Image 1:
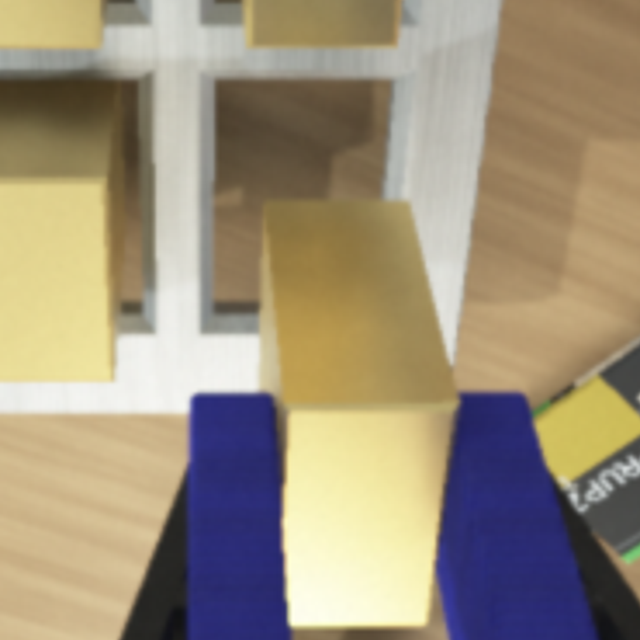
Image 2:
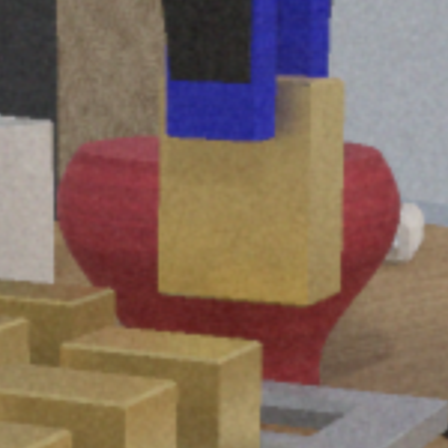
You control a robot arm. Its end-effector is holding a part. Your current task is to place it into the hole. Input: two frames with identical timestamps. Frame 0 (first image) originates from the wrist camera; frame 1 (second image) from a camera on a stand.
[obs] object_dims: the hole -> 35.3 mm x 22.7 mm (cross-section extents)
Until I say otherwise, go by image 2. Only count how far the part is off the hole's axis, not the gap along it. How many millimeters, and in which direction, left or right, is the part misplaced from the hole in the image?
1.8 mm, right
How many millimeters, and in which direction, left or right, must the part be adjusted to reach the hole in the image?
1.8 mm, left
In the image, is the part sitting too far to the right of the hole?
Yes
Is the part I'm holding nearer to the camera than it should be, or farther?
It's farther than it should be.
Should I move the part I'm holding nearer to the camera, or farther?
I should move it nearer.
